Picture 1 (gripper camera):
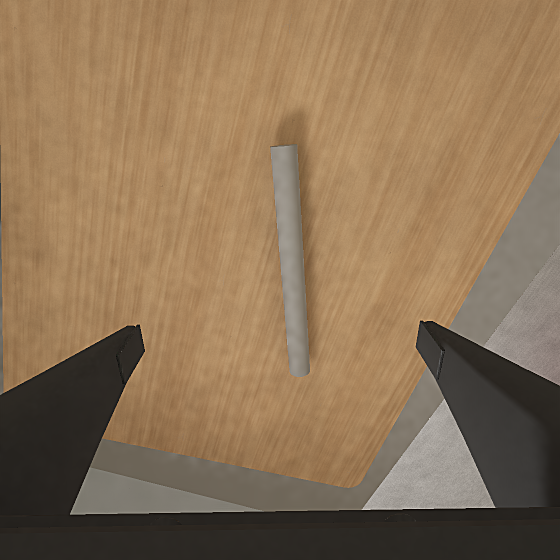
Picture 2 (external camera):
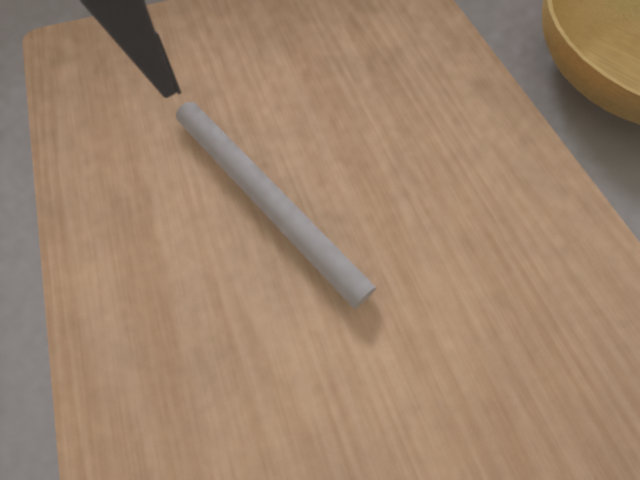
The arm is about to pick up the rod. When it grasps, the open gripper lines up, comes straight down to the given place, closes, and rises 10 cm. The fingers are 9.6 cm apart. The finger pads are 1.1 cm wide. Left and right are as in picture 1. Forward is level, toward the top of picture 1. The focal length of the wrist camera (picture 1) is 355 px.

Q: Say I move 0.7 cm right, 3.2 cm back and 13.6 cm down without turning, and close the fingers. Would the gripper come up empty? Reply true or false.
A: true

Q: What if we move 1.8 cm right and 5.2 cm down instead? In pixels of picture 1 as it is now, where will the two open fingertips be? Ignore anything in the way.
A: [216, 278] and [415, 275]

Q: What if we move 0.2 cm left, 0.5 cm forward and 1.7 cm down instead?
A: [150, 302] and [398, 298]
